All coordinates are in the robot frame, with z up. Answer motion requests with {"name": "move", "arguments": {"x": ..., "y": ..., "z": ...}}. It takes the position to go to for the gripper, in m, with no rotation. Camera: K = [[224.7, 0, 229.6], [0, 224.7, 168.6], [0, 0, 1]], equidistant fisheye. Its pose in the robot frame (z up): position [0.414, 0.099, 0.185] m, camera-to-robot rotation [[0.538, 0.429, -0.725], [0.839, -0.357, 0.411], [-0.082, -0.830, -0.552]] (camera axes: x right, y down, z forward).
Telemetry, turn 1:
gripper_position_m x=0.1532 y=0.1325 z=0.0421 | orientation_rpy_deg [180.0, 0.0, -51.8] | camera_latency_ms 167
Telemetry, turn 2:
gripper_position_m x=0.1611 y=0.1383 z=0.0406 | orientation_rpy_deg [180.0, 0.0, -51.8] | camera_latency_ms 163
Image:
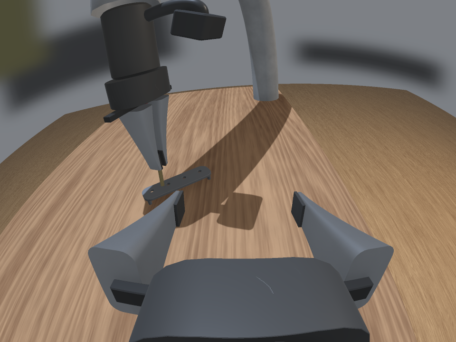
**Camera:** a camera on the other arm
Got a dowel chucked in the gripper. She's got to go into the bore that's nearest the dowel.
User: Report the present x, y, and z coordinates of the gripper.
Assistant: x=0.1611 y=0.1383 z=0.0406

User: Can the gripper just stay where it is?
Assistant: {"name": "move", "arguments": {"x": 0.1611, "y": 0.1383, "z": 0.0406}}
